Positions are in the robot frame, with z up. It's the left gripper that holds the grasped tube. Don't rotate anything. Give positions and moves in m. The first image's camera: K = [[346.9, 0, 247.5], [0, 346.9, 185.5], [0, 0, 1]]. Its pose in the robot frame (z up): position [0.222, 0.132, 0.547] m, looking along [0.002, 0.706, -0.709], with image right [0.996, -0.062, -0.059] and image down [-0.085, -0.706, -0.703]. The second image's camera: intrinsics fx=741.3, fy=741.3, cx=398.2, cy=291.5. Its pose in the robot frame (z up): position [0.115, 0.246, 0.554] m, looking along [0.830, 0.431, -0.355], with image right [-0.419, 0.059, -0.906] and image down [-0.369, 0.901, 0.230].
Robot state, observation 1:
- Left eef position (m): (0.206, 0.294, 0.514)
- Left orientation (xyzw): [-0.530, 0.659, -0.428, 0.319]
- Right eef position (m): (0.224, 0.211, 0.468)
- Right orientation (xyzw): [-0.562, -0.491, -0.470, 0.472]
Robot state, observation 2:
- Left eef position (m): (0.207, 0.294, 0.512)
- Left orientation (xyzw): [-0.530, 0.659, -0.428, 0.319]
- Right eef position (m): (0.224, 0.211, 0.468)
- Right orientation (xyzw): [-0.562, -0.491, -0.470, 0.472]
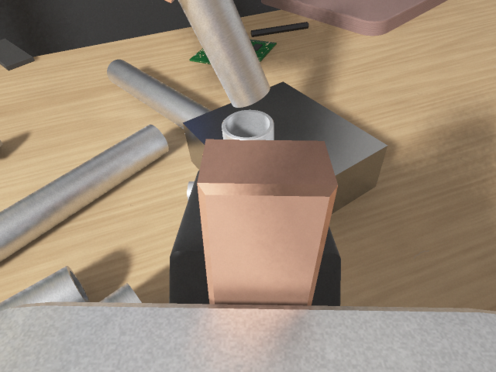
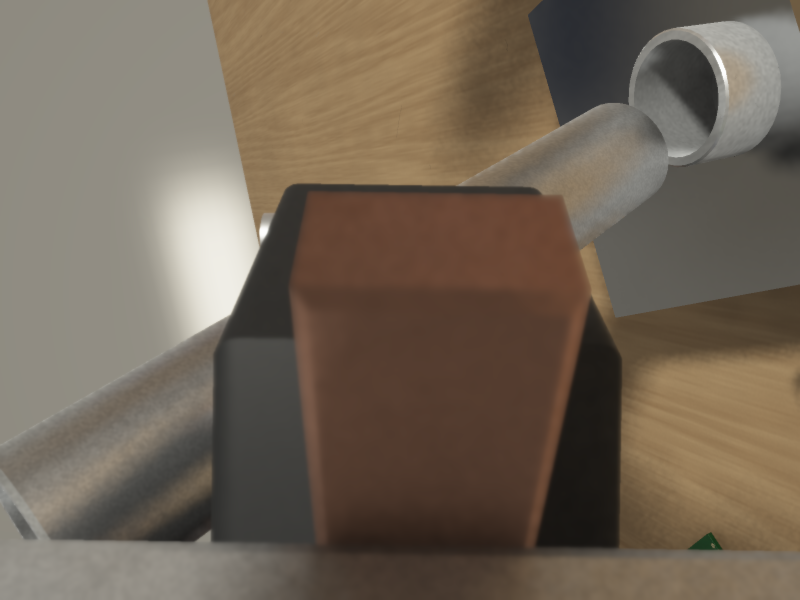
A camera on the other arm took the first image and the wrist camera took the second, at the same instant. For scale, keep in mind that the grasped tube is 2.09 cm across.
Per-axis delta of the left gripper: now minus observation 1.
(0.001, 0.000, -0.002)

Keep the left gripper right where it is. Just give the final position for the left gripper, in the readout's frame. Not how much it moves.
(0.207, 0.294, 0.512)
